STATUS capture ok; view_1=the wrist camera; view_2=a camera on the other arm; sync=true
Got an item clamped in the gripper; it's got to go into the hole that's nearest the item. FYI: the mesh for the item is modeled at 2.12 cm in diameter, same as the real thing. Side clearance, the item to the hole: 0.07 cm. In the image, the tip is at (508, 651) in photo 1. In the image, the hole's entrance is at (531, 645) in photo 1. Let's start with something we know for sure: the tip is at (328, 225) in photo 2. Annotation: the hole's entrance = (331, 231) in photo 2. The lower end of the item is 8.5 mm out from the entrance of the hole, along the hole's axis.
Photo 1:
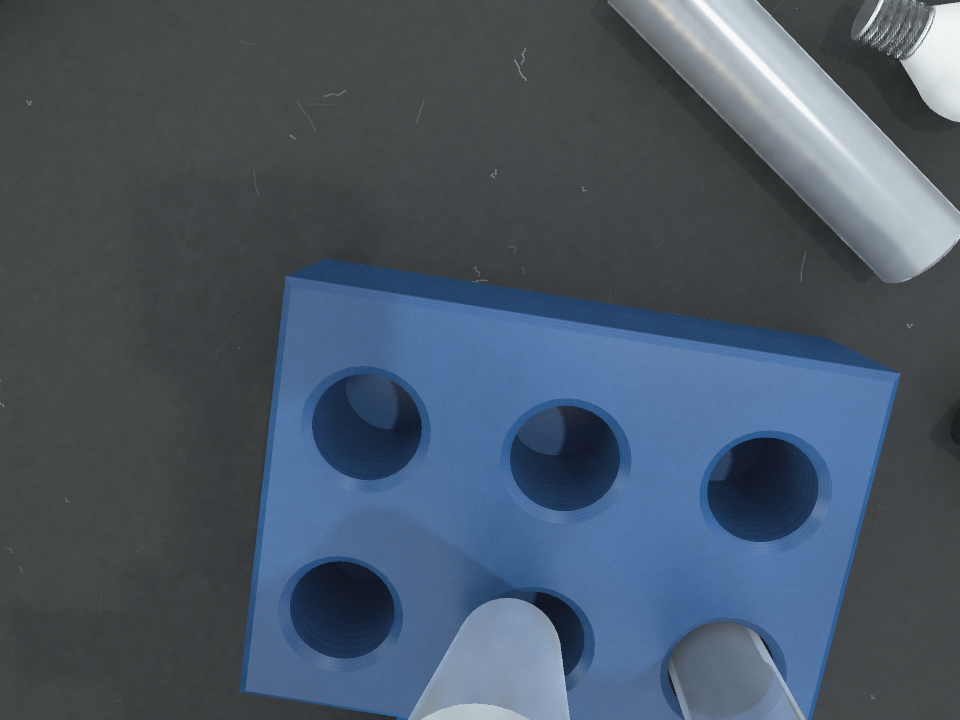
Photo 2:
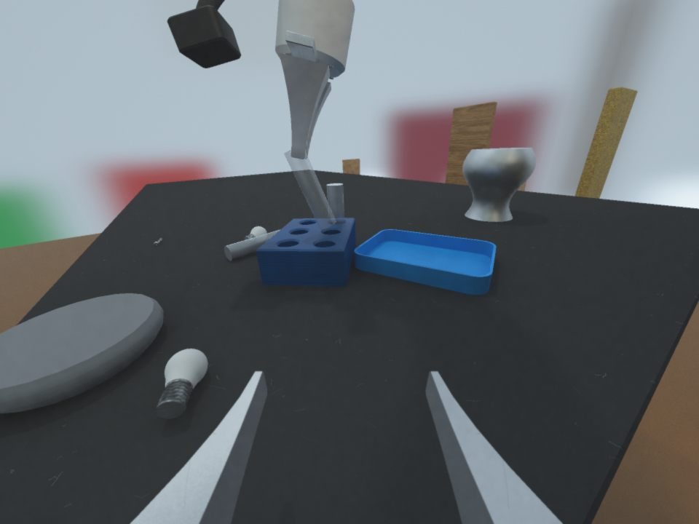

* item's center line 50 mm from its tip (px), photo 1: (495, 714)
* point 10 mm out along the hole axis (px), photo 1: (533, 670)
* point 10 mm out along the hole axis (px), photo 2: (331, 223)
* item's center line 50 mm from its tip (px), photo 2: (310, 185)
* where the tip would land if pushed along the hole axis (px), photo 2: (328, 232)
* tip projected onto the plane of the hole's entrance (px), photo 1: (508, 630)

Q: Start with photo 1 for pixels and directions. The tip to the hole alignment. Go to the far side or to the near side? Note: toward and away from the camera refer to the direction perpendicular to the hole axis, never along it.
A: far side

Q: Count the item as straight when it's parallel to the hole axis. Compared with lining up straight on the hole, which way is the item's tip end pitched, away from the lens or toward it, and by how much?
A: Away from the lens, 20°

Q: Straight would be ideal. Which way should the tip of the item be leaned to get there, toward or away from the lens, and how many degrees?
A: Toward the lens, 20°

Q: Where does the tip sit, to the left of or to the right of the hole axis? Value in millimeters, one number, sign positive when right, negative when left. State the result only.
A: -5

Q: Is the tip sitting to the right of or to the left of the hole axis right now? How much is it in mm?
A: left, 5 mm

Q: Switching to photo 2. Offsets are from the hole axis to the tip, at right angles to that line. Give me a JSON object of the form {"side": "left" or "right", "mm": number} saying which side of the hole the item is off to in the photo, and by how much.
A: {"side": "left", "mm": 4}

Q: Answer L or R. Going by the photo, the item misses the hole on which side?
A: L
